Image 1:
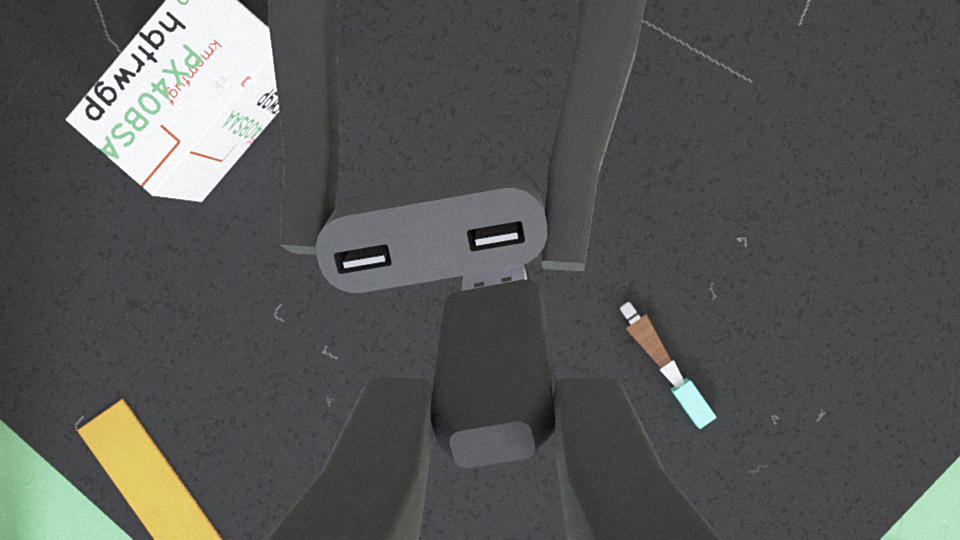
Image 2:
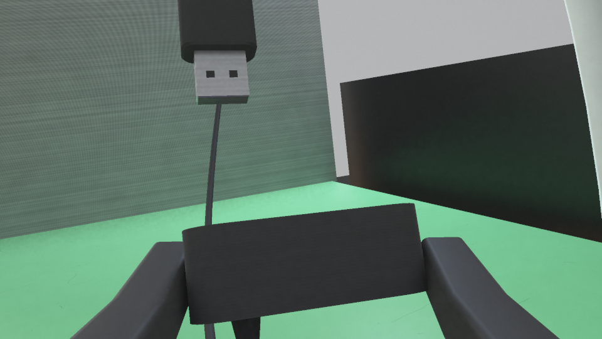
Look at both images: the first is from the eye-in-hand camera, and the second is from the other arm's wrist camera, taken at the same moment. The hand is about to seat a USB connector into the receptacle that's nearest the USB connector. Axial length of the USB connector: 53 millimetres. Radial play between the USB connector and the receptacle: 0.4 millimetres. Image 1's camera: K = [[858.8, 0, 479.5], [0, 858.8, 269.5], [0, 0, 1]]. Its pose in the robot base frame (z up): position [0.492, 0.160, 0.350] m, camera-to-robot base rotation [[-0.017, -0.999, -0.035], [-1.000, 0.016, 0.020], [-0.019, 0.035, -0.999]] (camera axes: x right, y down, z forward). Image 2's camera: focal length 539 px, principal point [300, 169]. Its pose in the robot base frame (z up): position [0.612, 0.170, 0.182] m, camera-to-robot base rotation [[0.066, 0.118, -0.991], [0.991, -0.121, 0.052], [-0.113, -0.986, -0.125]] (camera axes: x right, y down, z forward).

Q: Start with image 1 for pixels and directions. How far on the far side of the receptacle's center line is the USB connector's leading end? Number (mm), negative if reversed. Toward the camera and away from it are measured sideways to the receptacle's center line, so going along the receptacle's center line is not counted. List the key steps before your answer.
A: Image 1: tip at [495, 279], receptacle at [495, 236]
Image 2: tip at [223, 100], receptacle at [235, 225]
Let g be the gap along the axis, d the offset away from image 1's camera, and s the offset to the right in image 1
s ≈ -0.2 mm
In image 1 it looks 8.3 mm out along the axis: 0.29 g + 0.96 d = 8.3
In image 2 it looks 29.1 mm out along the axis: 1.0 g - 0.08 d - 0.01 s = 29.1
Solving: g = 29.1 mm, d = -0.1 mm
Final answer: -0.1
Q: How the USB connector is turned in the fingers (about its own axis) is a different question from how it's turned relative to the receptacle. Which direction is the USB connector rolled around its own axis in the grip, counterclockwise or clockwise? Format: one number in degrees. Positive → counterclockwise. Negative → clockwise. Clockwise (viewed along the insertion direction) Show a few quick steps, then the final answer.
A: Across its tip, its midline runs from [465, 285] to [525, 273]
Square in the fingers, that would run from [464, 279] to [526, 279]
So it's rolled about 12° counterclockwise
Final answer: 12
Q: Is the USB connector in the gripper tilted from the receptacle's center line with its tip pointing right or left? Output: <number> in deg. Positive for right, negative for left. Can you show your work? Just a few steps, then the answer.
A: Tip at [495, 279]
50 mm back along its center line: [492, 432]
If it were straight, that would be at [496, 400]
The difference has a component of 4.7 px left
At about 7.15 px/mm, that's 4.7 / 7.15 = 0.7 mm
Its tail end leans asin(0.7 / 50) = 1° that way, so its tip points right
Final answer: 1
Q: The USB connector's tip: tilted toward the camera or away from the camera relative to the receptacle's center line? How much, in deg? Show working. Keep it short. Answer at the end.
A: Tip at [495, 279]
50 mm back along its center line: [492, 432]
If it were straight, that would be at [496, 400]
The difference has a component of 33.0 px away from the camera
At about 6.37 px/mm, that's 33.0 / 6.37 = 5.2 mm
Its tail end leans asin(5.2 / 50) = 6° that way, so its tip points toward the camera
Final answer: toward, 6°
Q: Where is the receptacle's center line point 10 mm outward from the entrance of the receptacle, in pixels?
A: [496, 249]
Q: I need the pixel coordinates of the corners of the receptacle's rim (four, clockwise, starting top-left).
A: [466, 230], [521, 220], [525, 242], [470, 252]
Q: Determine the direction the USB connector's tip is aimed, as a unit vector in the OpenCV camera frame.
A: [0.02, -0.42, 0.91]
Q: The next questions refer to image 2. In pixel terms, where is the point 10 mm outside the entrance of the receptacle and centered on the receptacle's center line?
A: [231, 181]
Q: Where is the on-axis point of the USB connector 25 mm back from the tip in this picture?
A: [215, 6]
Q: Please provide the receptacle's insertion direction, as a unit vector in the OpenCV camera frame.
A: [0.13, 0.98, -0.17]
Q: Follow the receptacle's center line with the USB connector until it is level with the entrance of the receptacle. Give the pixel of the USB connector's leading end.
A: [236, 225]
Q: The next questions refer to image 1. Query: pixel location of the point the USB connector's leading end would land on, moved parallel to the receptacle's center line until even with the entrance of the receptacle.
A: [495, 236]
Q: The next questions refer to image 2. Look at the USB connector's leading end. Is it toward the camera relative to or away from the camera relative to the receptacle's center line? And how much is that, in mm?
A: toward, 0.1 mm
